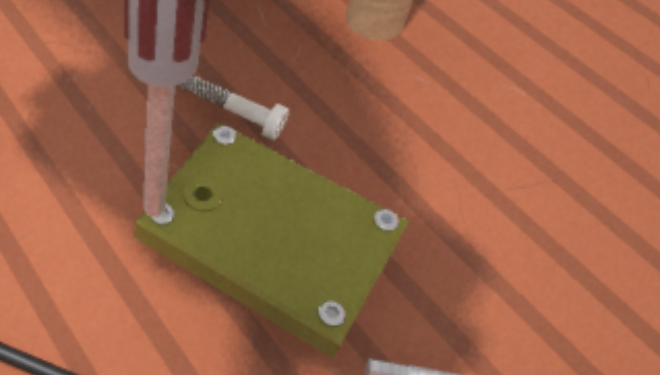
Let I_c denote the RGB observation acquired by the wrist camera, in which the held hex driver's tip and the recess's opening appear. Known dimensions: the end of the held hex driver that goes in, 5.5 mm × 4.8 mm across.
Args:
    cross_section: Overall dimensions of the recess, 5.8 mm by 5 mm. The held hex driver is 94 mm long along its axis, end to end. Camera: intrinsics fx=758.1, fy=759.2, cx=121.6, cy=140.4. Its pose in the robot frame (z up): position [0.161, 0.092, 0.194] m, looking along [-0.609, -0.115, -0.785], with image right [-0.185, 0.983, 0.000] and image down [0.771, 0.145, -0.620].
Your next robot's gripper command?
Roll the held hex driver 6° anticlockwise, as seen from its tail end. Move the held hex driver 12.6 mm to the right and 21.8 mm away from the viewer. Then guide it straight in.
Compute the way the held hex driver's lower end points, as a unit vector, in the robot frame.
[0.00, 0.00, -1.00]
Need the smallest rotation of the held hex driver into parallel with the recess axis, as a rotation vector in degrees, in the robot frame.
[0, 0, 0]
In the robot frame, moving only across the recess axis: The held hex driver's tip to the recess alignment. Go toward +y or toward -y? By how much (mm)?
11.5 mm +y
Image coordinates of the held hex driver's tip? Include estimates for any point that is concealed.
(154, 209)
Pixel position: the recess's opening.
(203, 193)
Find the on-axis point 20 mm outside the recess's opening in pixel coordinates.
(209, 151)
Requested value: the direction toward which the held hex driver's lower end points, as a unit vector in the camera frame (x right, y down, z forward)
[0.00, 0.62, 0.78]
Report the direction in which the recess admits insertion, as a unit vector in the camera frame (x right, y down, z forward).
[0.00, 0.62, 0.78]
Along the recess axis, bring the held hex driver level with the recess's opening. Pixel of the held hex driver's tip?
(151, 252)
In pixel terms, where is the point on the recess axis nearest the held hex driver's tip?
(209, 147)
